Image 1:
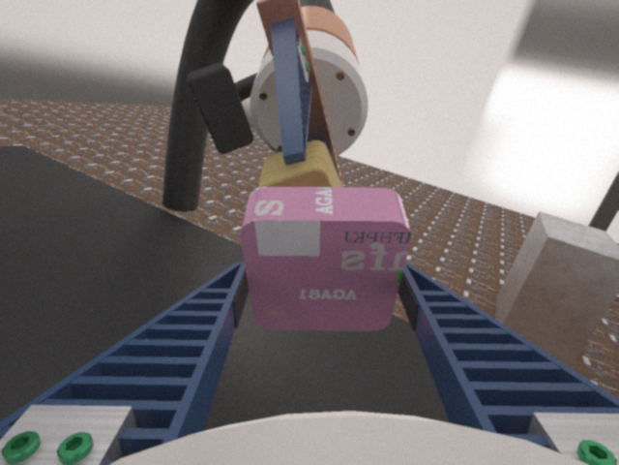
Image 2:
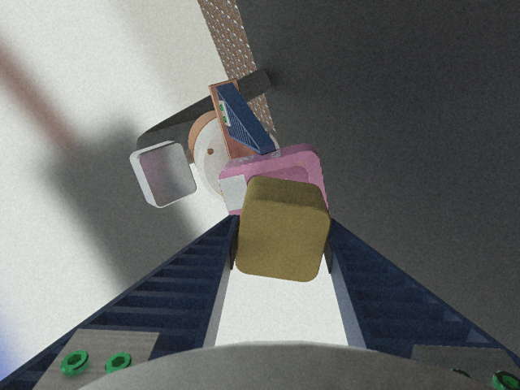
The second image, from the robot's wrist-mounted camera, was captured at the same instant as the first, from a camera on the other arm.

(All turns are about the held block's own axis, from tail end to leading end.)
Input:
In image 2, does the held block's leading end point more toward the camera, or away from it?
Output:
away

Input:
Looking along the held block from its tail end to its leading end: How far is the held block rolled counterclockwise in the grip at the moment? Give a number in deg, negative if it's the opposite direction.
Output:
-7

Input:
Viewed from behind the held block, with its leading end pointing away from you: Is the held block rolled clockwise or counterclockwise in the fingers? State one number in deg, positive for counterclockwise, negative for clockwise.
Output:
-7

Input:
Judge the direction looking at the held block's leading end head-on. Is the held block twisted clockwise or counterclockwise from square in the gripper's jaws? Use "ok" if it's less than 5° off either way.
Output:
counterclockwise
